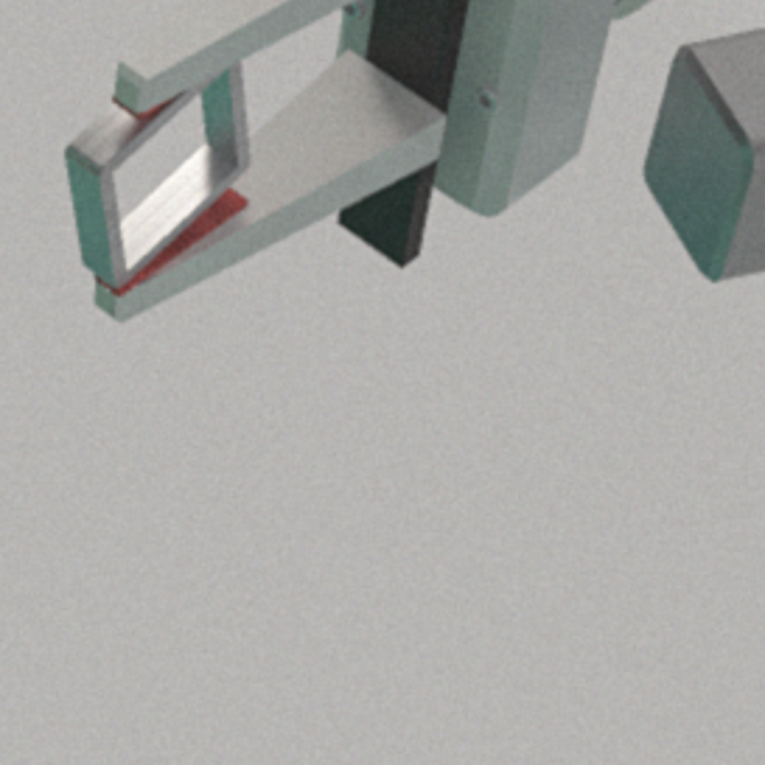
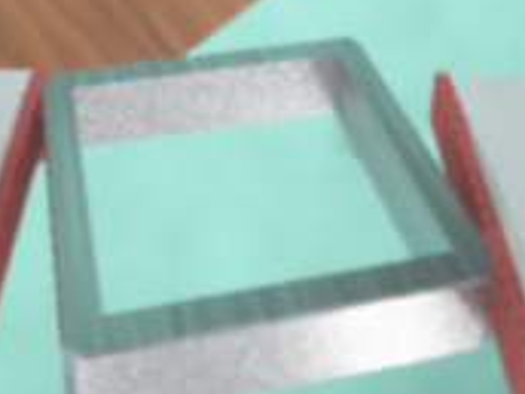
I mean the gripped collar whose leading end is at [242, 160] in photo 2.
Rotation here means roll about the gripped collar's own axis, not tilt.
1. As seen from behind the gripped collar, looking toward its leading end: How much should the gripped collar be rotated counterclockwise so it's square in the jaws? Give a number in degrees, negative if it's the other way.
13
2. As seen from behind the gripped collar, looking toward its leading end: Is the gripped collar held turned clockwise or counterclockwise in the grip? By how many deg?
Clockwise, 13 deg
